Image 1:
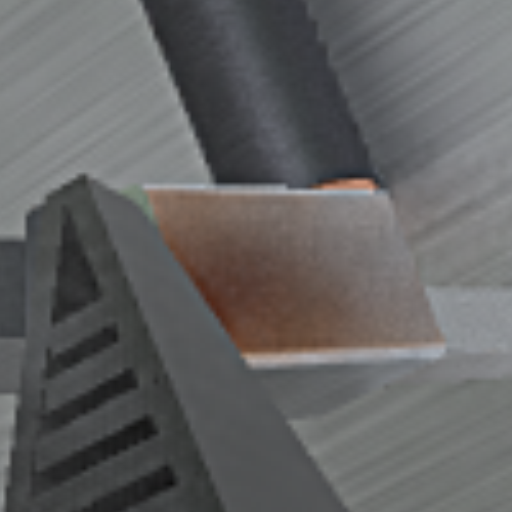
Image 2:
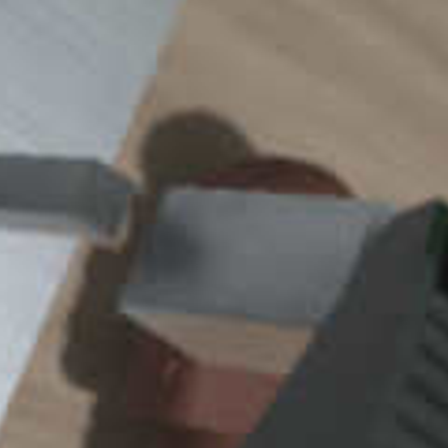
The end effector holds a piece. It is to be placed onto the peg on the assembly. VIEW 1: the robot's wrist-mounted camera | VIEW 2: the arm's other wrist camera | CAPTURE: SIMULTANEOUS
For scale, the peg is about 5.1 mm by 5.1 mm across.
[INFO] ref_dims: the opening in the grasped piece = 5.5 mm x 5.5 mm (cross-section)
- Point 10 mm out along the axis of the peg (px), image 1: (126,350)
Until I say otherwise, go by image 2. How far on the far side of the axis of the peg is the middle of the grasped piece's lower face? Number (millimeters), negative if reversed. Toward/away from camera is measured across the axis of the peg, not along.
8.6
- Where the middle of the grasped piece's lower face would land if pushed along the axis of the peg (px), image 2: (185,276)
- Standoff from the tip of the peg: 0.2 mm
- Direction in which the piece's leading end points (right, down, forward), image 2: [-0.75, -0.05, 0.66]
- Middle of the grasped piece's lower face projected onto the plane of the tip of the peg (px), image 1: (352,305)
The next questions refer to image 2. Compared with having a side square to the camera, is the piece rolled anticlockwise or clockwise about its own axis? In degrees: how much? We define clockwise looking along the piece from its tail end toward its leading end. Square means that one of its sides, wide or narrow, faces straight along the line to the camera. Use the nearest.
22.7 degrees clockwise
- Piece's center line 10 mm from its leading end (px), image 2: (270,284)
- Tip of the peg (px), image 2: (107,199)
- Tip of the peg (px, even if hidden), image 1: (223,345)
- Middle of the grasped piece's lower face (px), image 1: (350,305)
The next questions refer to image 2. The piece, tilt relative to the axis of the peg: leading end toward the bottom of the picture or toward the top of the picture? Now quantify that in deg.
0.4 degrees down
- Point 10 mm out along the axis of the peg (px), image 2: (192,206)
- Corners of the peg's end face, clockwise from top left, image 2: (97,162), (137,185), (118,237), (76,214)
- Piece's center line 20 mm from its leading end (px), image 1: (145,310)
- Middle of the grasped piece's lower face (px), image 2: (187,276)
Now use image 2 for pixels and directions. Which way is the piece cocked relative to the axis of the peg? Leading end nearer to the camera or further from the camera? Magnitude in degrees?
0.5 degrees further
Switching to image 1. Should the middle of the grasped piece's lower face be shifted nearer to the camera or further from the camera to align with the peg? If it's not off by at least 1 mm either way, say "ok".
Further
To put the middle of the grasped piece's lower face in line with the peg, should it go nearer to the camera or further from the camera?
Further
